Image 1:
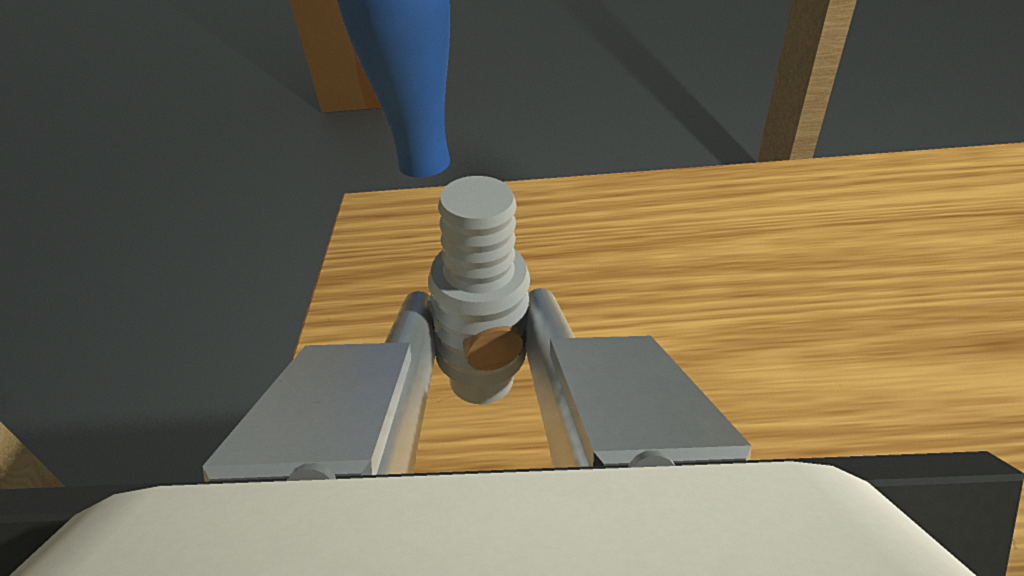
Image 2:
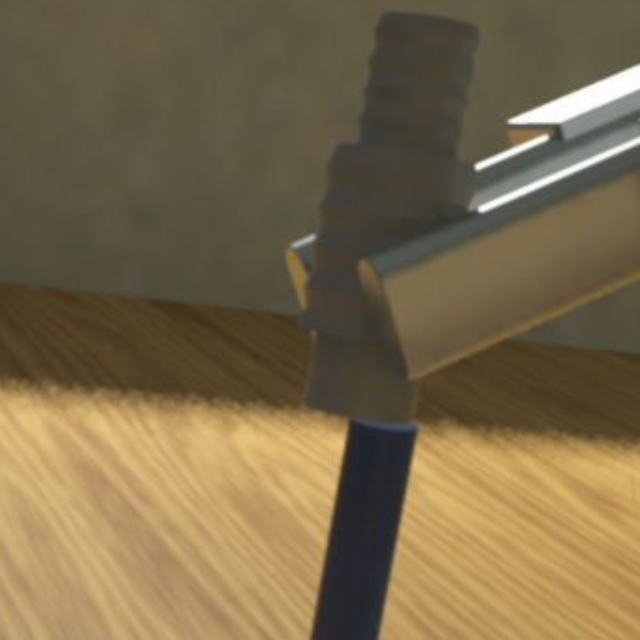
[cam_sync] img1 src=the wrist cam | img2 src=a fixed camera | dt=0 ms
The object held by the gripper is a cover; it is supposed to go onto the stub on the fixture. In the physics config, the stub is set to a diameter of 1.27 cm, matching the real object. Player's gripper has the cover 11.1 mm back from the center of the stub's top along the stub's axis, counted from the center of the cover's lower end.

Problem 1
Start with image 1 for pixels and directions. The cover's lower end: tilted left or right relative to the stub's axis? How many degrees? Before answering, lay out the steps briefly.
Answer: Lower end at [481, 378]
50 mm back along its center line: [477, 229]
If it were straight, that would be at [457, 224]
The difference has a component of 21.4 px right
At about 4.7 px/mm, that's 21.4 / 4.7 = 4.6 mm
Its back end leans asin(4.6 / 50) = 5° that way, so its lower end points left
Answer: left, 5°

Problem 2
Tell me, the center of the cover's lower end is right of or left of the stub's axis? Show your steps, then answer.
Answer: Lower end at [481, 378], stub at [700, 477]
Gap along the axis ≈ 11.1 mm
Pushed straight on, it lands at [485, 405]
Its miss has a component of 214.9 px left
Scale that way ≈ 3.9 px/mm
Offset = 214.9 / 3.9 = 55.1 mm
Answer: left

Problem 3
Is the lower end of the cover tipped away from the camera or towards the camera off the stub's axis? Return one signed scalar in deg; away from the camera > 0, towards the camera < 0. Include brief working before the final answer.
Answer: Lower end at [481, 378]
50 mm back along its center line: [477, 229]
If it were straight, that would be at [457, 224]
The difference has a component of 4.4 px towards the camera
At about 2.93 px/mm, that's 4.4 / 2.93 = 1.5 mm
Its back end leans asin(1.5 / 50) = 2° that way, so its lower end points away from the camera
Answer: 2

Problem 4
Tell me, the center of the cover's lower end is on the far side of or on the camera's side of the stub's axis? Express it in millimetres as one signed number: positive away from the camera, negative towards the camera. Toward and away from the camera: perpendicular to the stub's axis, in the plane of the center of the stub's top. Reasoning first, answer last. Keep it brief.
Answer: Image 1: lower end at [481, 378], stub at [700, 477]
Image 2: lower end at [356, 414], stub at [384, 422]
Let g be the gap along the axis, d the offset away from image 1's camera, and s the offset to the right in image 1
s ≈ -55.0 mm
In image 1 it looks 7.5 mm out along the axis: 0.55 g + 0.8 d + 0.25 s = 7.5
In image 2 it looks 0.4 mm out along the axis: 0.98 g - 0.05 d + 0.18 s = 0.4
Solving: g = 11.5 mm, d = 18.7 mm
Answer: 18.7
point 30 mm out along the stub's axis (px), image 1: [718, 399]
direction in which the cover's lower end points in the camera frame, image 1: [-0.02, 0.72, 0.69]
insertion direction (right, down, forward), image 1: [0.07, 0.75, 0.66]
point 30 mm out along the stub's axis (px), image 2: [413, 259]
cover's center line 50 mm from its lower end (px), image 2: [419, 79]
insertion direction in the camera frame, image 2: [-0.14, 0.96, 0.25]
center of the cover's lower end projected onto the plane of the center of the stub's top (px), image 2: [344, 485]

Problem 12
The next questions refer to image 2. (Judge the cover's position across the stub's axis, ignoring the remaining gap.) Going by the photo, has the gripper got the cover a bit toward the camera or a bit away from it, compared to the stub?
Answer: A bit toward the camera, 58.2 mm.

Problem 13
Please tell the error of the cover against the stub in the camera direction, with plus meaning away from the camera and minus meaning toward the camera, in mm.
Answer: -58.2 mm
